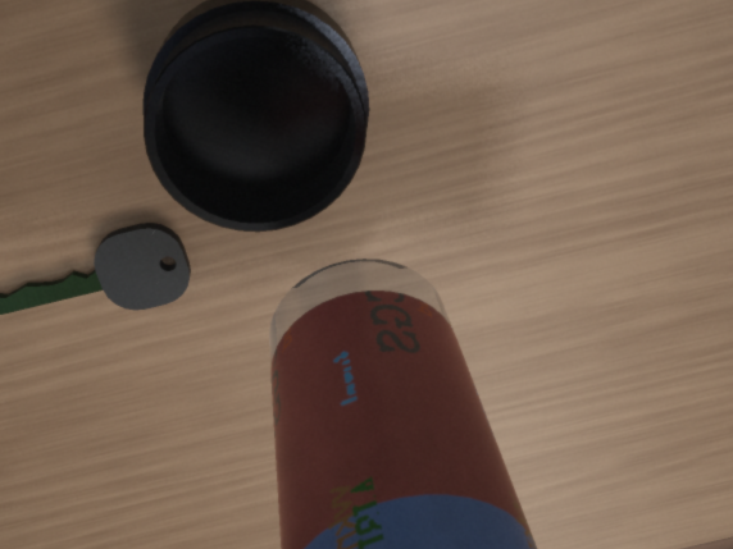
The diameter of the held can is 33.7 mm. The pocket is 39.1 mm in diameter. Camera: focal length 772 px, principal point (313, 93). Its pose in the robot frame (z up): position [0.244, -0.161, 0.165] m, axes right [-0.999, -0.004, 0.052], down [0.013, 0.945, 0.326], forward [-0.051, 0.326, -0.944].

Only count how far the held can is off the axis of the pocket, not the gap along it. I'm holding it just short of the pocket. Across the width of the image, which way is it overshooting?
To the right.

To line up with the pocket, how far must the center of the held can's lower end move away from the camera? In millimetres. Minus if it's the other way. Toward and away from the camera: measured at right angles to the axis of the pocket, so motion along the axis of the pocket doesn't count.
-35

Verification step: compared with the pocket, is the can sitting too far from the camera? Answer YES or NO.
YES

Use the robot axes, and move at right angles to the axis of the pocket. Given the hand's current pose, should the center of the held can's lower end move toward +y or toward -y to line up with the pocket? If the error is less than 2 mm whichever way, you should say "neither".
-y

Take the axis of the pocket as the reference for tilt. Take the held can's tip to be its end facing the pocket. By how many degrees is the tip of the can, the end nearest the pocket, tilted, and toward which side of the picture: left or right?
2° to the left

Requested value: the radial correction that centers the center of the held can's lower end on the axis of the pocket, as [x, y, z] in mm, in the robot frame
[18.8, -33.2, 0.0]

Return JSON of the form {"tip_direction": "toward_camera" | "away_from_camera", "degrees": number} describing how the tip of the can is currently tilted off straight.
{"tip_direction": "toward_camera", "degrees": 5}

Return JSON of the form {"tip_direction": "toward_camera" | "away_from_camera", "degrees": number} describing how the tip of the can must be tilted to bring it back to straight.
{"tip_direction": "away_from_camera", "degrees": 5}

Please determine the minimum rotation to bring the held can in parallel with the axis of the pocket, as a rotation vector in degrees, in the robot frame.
[4, 2, 0]

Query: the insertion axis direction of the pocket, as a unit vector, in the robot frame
[0.00, 0.00, -1.00]
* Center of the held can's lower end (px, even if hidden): (357, 326)
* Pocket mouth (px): (255, 134)
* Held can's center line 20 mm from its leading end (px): (374, 406)
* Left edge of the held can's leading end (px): (279, 335)
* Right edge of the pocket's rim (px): (355, 125)
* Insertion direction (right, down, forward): [-0.05, -0.33, 0.94]
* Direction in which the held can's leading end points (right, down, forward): [-0.09, -0.40, 0.91]
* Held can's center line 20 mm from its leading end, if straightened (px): (369, 399)
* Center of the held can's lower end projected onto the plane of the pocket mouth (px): (348, 279)
